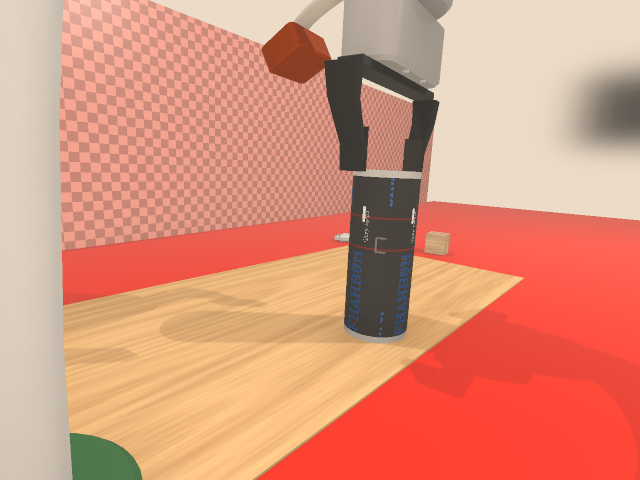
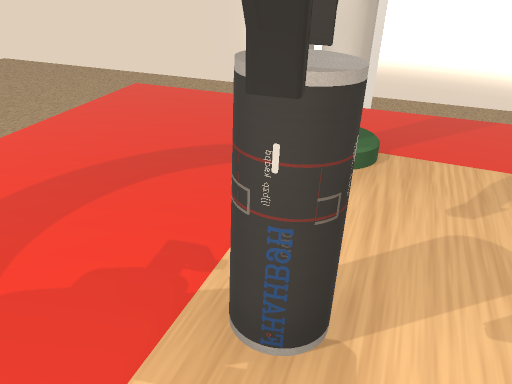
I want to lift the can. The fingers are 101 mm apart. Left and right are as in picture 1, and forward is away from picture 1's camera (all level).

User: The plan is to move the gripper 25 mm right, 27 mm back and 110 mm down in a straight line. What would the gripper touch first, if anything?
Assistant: The can
